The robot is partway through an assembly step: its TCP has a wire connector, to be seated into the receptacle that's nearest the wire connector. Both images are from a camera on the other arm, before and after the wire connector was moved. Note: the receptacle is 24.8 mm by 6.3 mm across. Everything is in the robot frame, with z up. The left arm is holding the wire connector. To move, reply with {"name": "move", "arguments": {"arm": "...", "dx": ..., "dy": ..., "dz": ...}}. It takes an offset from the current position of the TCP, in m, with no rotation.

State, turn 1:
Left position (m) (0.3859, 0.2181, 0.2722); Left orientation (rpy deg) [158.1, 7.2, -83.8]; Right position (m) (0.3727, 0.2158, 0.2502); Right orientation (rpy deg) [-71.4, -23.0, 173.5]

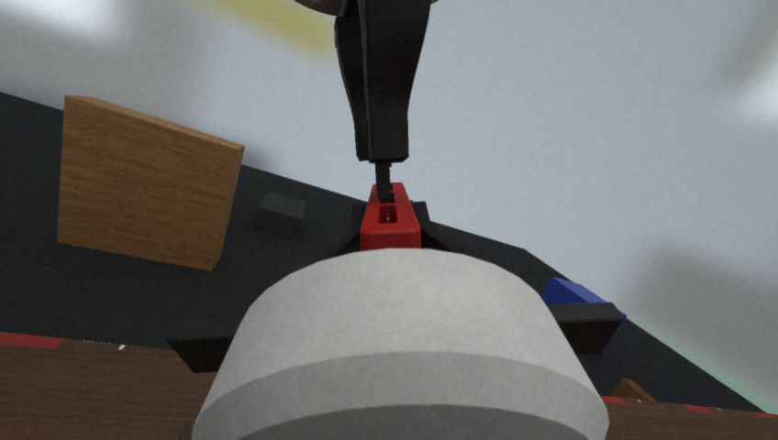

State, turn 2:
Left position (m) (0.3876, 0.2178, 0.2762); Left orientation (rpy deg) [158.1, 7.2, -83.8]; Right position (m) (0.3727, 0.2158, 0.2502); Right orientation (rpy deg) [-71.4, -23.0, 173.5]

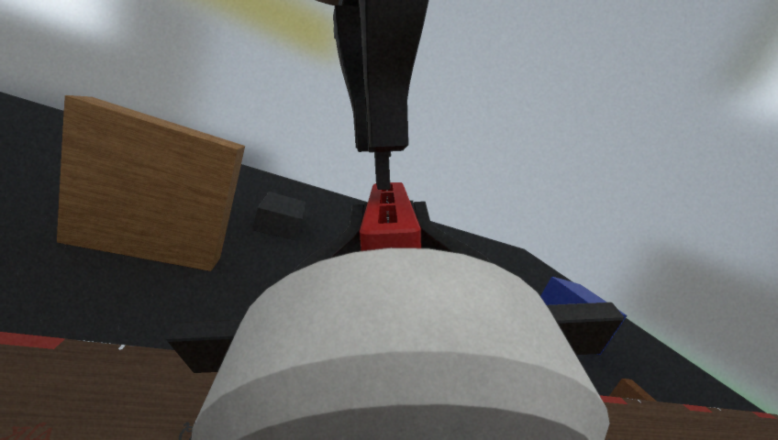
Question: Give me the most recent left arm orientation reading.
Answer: [158.1, 7.2, -83.8]

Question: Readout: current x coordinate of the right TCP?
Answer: 0.3727

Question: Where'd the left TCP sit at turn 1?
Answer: (0.3859, 0.2181, 0.2722)
